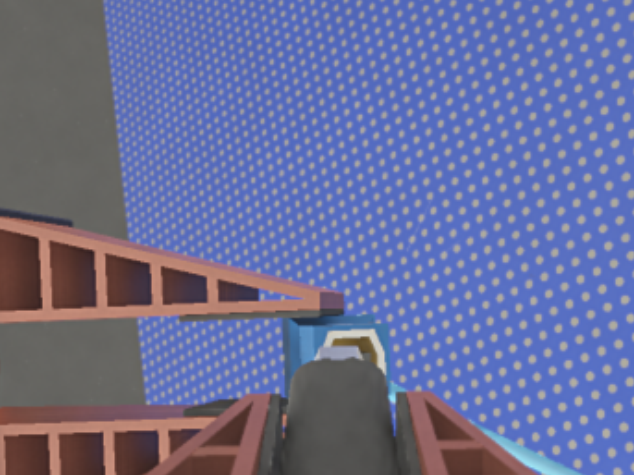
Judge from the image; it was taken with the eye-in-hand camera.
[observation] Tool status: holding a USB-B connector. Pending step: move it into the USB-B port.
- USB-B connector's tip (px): (338, 368)
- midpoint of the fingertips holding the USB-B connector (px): (339, 453)
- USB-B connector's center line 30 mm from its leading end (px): (339, 462)
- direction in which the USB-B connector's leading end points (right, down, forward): [-0.10, -0.32, 0.94]
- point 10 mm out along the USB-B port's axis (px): (367, 364)
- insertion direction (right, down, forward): [-0.30, 0.00, 0.95]
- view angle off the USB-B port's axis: 13°
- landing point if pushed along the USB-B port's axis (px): (330, 366)
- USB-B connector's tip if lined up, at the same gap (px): (361, 363)
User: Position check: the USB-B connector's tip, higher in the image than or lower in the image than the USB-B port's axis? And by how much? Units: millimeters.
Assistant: lower, 1 mm
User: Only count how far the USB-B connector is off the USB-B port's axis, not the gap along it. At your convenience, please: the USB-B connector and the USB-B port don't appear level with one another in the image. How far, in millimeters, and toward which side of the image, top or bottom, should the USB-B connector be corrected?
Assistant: Toward the top, 1 mm
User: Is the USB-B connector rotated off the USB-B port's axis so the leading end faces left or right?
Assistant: right
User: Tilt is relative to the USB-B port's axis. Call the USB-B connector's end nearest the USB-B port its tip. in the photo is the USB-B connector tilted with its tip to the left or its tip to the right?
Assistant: right
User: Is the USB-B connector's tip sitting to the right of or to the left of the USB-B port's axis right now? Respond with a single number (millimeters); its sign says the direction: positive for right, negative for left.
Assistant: -4
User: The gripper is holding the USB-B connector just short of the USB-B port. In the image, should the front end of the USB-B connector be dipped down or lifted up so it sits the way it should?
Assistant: down
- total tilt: 22°
